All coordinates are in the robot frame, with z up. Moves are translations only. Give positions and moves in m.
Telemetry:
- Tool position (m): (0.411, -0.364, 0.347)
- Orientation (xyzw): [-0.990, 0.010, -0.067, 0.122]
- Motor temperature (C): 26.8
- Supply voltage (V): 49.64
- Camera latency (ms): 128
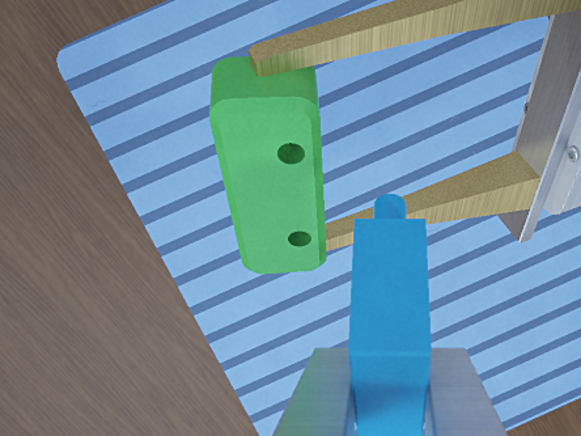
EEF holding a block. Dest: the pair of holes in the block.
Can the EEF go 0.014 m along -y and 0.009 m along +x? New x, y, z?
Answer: (0.420, -0.378, 0.347)
